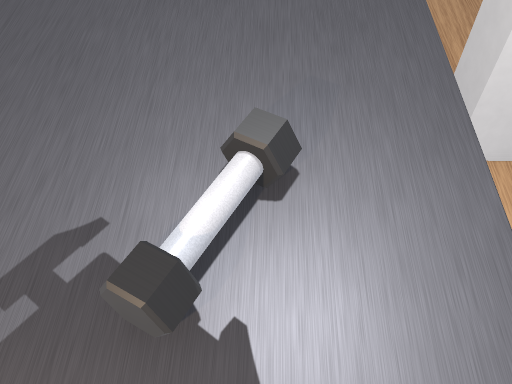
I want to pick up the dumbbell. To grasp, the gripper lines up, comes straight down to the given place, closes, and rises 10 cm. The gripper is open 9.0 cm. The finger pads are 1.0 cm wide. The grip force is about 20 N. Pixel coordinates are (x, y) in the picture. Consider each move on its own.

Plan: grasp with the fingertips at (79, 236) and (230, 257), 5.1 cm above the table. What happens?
The fingers miss it, and close on air.

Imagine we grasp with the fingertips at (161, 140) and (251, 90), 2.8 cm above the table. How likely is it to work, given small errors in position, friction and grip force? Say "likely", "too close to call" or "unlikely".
unlikely
